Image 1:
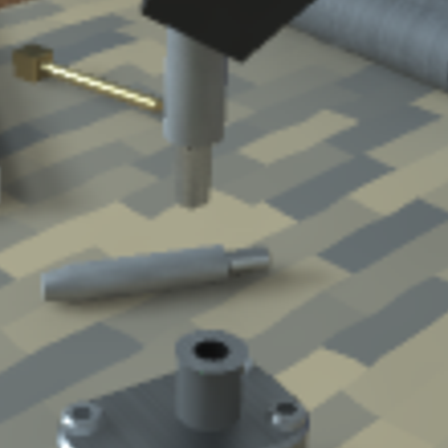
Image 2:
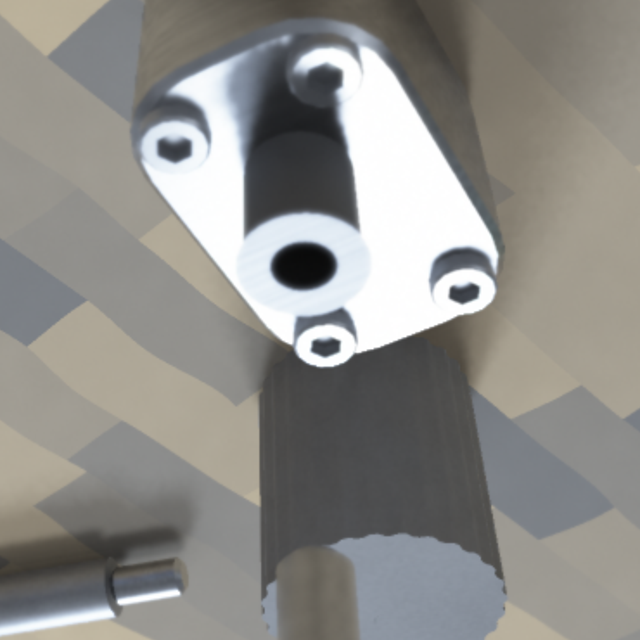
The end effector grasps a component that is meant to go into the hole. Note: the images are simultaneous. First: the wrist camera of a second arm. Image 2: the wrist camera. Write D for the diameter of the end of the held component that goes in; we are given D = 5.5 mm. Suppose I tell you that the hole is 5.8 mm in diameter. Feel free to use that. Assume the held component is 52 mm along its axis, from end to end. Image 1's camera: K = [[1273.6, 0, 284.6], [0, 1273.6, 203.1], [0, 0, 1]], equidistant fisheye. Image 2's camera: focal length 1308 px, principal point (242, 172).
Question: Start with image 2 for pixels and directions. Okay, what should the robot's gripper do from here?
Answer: Move the component 4.1 mm to the near side. Then slide it straight in.
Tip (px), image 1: (191, 202)
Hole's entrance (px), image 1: (211, 350)
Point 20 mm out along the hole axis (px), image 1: (217, 240)
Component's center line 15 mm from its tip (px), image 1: (195, 108)
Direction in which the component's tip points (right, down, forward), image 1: [-0.07, 0.87, 0.48]
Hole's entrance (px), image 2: (303, 266)
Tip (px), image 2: (314, 562)
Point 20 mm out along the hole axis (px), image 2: (313, 454)
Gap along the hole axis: 26.3 mm
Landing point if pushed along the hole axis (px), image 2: (301, 301)
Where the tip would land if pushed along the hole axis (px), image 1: (185, 350)
